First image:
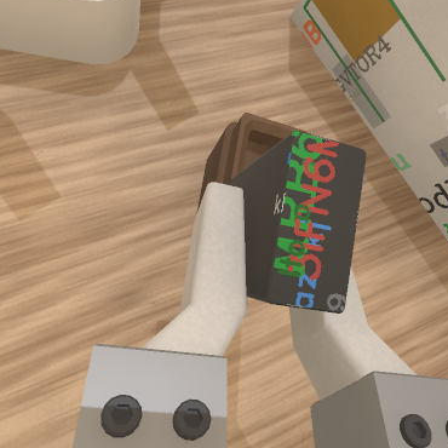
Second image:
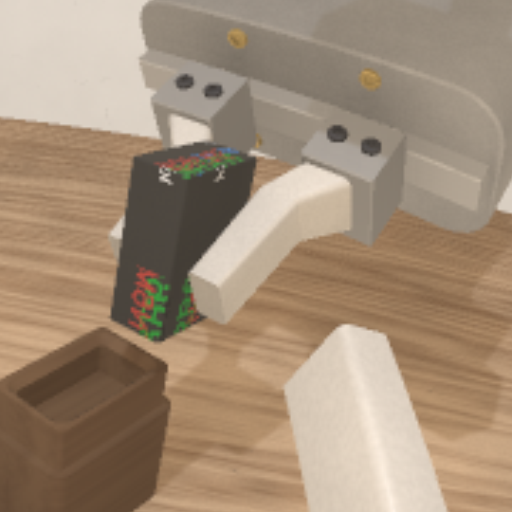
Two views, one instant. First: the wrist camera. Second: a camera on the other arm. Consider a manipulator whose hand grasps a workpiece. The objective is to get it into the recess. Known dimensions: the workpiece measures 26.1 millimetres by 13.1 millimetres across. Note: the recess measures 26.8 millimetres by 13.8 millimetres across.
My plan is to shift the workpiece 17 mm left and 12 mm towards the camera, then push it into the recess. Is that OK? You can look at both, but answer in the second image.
No. Tilt the workpiece's rear end 2.2° left and 4.6° towards the camera, pivoting on its leading end. Turn it 2.1° clockwise, as seen from its rear end. Then make that move, and push it straight in.
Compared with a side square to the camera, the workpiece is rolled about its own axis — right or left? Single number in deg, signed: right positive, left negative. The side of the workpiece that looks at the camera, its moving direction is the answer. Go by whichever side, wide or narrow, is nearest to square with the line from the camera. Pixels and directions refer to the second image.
-31.2
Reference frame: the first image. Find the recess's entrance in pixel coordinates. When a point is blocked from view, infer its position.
(268, 178)
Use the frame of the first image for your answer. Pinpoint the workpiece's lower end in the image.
(247, 237)
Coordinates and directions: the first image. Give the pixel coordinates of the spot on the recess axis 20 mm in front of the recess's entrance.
(299, 152)
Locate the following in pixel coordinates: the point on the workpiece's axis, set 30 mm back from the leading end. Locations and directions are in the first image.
(304, 226)
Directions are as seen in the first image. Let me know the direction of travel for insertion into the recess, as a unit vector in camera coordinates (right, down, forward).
[-0.29, 0.09, 0.95]
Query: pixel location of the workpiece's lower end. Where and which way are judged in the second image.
(169, 313)
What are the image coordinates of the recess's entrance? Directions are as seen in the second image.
(83, 374)
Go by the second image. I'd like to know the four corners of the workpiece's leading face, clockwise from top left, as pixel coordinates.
(107, 318), (180, 285), (227, 308), (157, 345)
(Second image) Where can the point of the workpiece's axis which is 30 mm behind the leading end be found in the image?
(194, 181)
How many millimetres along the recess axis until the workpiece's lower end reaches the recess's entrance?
10 mm
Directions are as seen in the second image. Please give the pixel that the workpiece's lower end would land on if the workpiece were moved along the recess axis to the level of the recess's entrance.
(163, 351)
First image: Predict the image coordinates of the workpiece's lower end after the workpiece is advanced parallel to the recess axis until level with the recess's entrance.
(236, 242)
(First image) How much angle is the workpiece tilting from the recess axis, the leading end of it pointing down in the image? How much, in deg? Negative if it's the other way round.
-5.1
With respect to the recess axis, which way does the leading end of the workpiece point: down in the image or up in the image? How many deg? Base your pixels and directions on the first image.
up, 5.1°
